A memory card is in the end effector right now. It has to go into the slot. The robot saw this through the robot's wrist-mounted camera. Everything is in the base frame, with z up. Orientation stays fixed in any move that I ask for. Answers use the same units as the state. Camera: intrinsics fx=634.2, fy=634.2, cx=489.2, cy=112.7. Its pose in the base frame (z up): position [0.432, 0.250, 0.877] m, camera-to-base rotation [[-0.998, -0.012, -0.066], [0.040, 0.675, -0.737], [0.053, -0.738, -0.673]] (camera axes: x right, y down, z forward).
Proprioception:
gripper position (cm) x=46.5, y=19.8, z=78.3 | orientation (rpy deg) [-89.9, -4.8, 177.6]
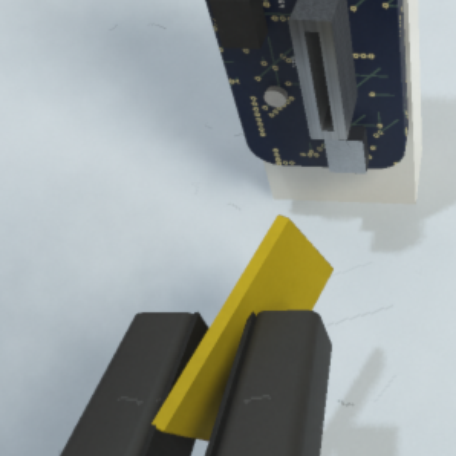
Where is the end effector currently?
x=46.5, y=19.8, z=78.3
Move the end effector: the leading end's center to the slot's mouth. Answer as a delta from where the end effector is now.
x=0.1, y=-2.8, z=1.2
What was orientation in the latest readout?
[-89.9, -4.8, 177.6]
